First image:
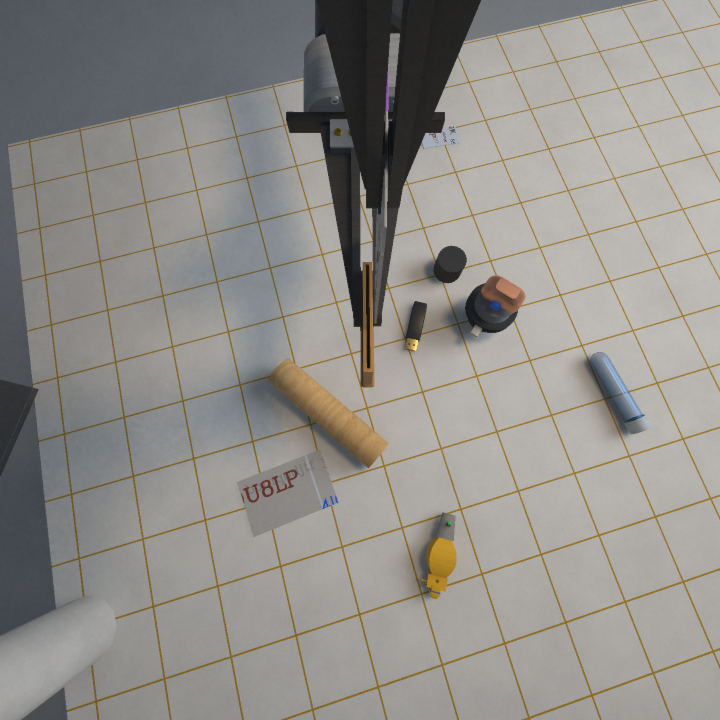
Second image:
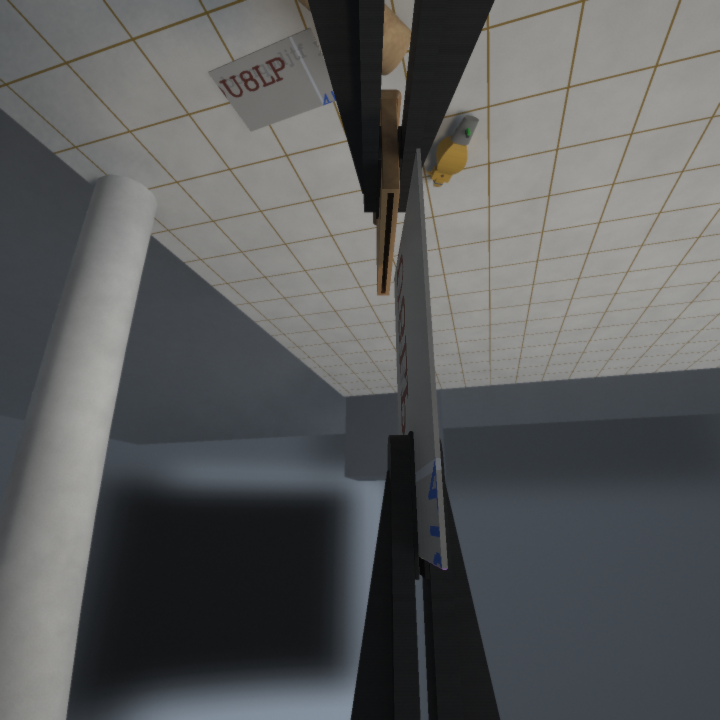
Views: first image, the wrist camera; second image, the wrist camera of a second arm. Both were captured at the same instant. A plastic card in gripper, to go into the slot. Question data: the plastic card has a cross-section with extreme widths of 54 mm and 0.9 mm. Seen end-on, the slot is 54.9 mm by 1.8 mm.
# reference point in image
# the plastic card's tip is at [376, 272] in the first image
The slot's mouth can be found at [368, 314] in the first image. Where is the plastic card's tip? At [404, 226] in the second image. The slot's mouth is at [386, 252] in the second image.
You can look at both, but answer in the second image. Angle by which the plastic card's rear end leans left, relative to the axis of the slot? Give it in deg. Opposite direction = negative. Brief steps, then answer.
Tip at [404, 226]
50 mm back along its center line: [411, 392]
If it were straight, that would be at [411, 392]
The difference has a component of 0.0 px right
At about 4.11 px/mm, that's 0.0 / 4.11 = 0.0 mm
Its rear end leans asin(0.0 / 50) = 0° that way
Answer: 0
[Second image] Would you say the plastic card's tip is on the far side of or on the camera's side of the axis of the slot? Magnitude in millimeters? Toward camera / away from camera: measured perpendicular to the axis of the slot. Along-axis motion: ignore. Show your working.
The second image: tip at [404, 226], slot at [386, 252]
The first image: tip at [376, 272], slot at [368, 314]
Let g be the gap along the axis, d the offset away from the second image's camera, and s the offset to the right in the second image
s ≈ 5.9 mm
In the second image it looks -7.2 mm out along the axis: 0.81 g + 0.58 d - 0.01 s = -7.2
In the first image it looks 21.5 mm out along the axis: 0.33 g - 0.93 d + 0.13 s = 21.5
Solving: g = 5.7 mm, d = -20.3 mm
Answer: Camera's side, 20.3 mm
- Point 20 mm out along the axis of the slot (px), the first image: [368, 300]
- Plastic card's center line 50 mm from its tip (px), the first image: [380, 214]
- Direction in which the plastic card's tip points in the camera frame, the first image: [-0.01, 0.24, 0.97]
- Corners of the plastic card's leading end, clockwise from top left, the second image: [415, 152], [419, 153], [397, 275], [394, 275]
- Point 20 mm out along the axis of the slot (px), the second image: [387, 304]
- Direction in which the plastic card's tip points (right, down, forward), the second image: [0.00, -0.93, 0.37]
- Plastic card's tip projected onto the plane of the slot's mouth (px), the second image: [403, 210]
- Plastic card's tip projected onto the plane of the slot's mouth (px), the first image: [375, 276]
